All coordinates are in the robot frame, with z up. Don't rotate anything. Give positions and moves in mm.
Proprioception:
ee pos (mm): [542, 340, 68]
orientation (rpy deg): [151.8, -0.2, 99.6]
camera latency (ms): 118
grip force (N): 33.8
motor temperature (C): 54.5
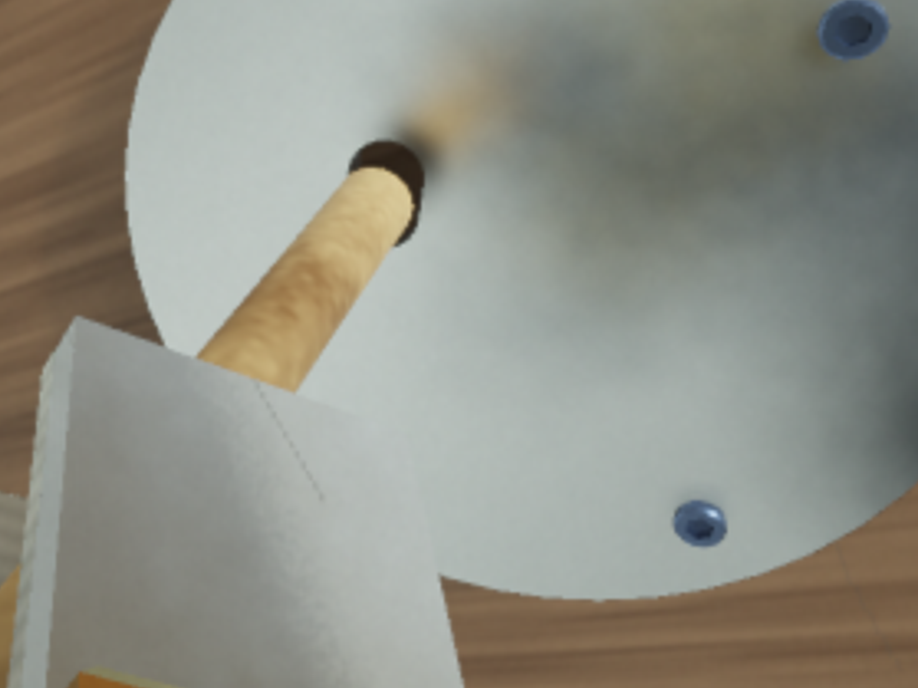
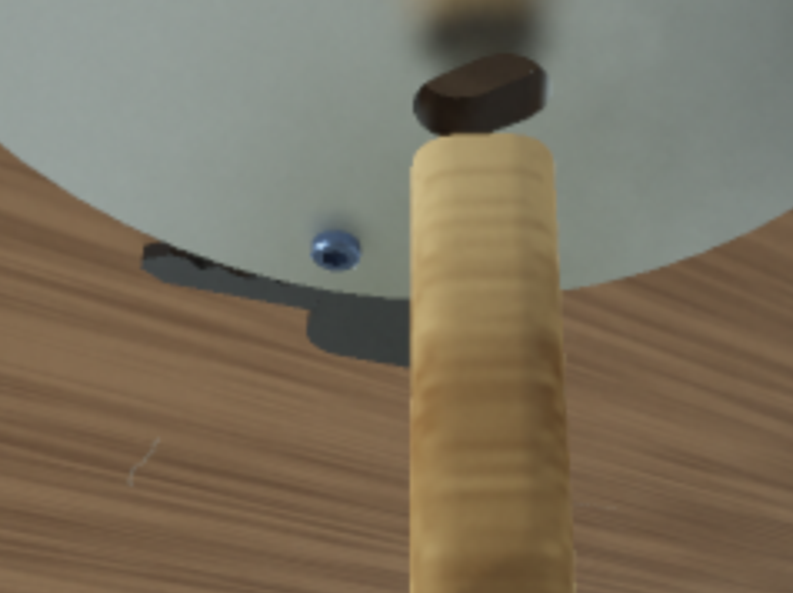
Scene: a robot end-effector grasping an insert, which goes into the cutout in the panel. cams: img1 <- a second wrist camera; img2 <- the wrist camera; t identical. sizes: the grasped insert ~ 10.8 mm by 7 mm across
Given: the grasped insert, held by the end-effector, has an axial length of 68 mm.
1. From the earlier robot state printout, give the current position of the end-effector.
[542, 340, 68]

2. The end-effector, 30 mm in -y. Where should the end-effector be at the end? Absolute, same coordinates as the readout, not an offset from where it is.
[542, 310, 68]

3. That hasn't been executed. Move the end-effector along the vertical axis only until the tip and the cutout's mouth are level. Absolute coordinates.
[542, 340, 62]
